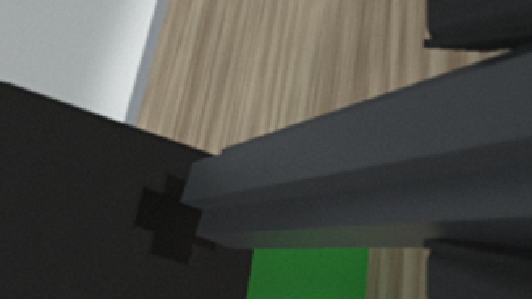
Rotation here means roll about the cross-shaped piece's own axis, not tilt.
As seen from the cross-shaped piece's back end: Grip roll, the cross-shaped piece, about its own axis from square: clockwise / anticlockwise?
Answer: Clockwise
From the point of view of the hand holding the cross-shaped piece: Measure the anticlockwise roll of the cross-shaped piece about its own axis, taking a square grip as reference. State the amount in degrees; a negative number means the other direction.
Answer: -23
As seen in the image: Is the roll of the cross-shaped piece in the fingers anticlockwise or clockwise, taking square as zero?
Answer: Clockwise
